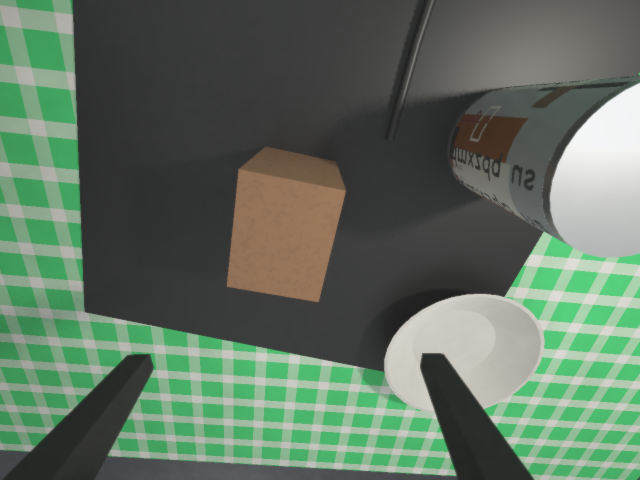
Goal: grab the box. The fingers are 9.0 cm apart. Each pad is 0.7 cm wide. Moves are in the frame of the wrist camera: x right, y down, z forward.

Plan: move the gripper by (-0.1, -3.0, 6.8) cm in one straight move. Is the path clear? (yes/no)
yes
